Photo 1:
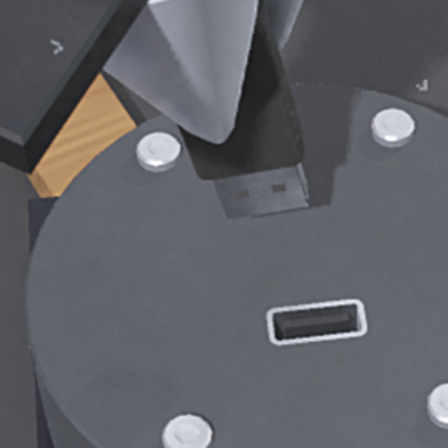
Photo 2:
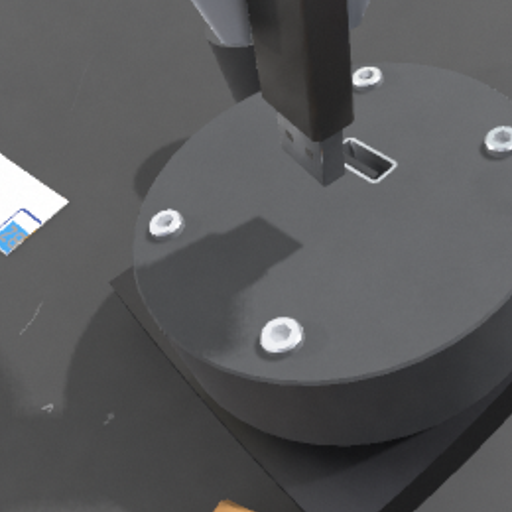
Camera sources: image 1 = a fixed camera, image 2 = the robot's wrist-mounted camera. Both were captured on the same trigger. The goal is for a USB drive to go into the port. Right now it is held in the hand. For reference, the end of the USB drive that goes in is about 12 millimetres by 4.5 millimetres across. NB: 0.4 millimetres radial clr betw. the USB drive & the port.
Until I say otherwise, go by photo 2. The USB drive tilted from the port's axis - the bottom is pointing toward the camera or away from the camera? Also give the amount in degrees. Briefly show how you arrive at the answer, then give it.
If it were straight, the USB drive would be seen about 49° from end-on
It's seen about 43° from end-on
Its top leans 49 - 43 = 6° toward the camera, so its bottom points away from the camera
=> Away, 6°

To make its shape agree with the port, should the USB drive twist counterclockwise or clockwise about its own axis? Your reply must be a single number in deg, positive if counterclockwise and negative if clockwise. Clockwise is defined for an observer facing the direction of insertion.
3

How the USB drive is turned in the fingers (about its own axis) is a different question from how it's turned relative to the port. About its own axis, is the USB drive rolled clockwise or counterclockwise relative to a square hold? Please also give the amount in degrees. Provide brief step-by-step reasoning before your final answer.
Across its bottom, its midline runs from x=302, y=168 to x=323, y=154
Square in the fingers, that would run from x=299, y=163 to x=326, y=159
So it's rolled about 32° counterclockwise
=> Counterclockwise, 32°

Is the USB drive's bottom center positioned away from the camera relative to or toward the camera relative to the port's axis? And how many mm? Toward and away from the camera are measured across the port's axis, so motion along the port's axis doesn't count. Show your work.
Photo 2: bottom at x=312, y=161, port at x=361, y=159
Photo 1: bottom at x=267, y=201, port at x=316, y=322
Let g be the gap along the axis, d the offset away from photo 2's camera, and s the offset to the right in photo 2
s ≈ -8.4 mm
In photo 2 it looks 1.8 mm out along the axis: 0.74 g + 0.67 d + 0.03 s = 1.8
In photo 1 it looks -6.7 mm across the axis (right is positive): 0.91 d - 0.42 s = -6.7
Solving: g = 12.9 mm, d = -11.2 mm
=> Toward, 11.2 mm

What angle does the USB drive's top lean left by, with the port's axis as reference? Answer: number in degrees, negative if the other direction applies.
-8

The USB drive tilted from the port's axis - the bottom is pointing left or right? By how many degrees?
Left, 8°

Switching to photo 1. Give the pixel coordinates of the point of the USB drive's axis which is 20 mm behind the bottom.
x=238, y=117

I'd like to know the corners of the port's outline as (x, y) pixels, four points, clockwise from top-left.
x=270, y=312, x=357, y=302, x=362, y=331, x=275, y=341

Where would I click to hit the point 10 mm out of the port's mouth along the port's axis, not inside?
x=315, y=279

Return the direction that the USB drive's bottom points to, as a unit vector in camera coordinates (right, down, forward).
[0.13, 0.55, 0.82]

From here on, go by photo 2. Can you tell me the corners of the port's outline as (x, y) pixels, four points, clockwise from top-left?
x=330, y=154, x=349, y=139, x=395, y=164, x=375, y=181

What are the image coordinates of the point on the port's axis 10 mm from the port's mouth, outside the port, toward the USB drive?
x=351, y=120

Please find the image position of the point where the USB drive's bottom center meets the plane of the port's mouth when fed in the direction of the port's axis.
x=330, y=212

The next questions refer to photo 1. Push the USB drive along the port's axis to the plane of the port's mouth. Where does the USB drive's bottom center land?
x=270, y=257

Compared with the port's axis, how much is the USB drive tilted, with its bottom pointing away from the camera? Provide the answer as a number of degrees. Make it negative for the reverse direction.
5
